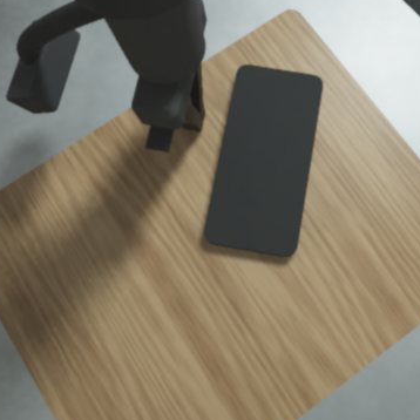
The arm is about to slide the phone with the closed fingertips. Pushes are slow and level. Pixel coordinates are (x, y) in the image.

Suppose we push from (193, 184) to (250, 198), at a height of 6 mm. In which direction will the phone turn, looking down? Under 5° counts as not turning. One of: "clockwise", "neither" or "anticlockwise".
anticlockwise
